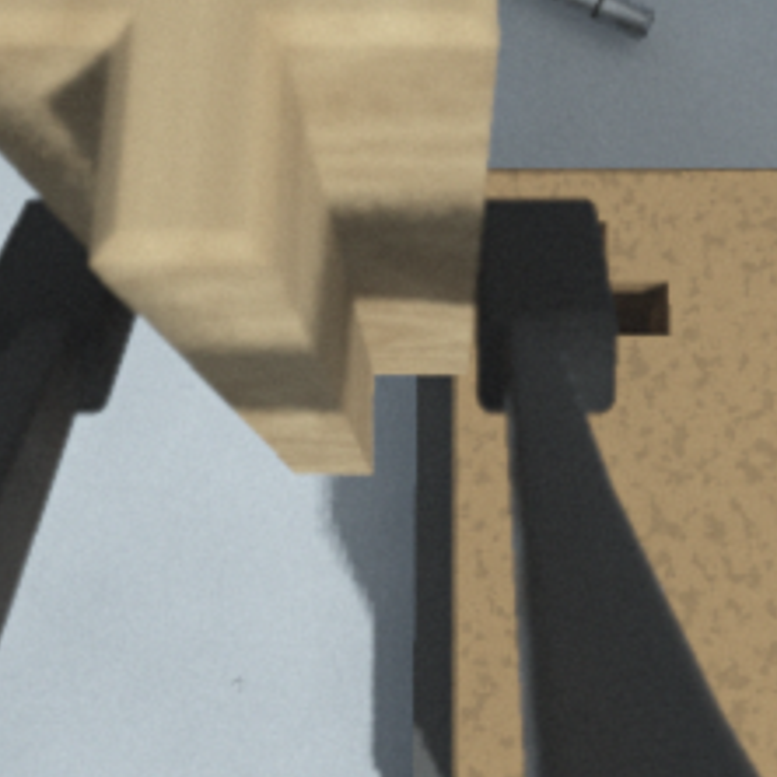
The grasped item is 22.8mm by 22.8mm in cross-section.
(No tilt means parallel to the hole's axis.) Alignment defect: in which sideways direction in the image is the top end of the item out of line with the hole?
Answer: Right
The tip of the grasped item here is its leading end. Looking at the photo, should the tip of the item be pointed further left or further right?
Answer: It should be pointed further right.
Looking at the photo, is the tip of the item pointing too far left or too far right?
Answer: It's pointing too far left.
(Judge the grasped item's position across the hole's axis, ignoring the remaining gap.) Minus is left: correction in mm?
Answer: 25.8 mm
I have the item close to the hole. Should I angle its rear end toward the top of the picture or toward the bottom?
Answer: Bottom
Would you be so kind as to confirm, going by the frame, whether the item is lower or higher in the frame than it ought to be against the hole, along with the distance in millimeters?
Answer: Lower, 13.5 mm
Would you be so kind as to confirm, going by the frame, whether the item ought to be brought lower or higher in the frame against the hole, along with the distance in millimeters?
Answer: Higher, 13.5 mm
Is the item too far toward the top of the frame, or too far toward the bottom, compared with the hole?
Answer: Too far toward the bottom
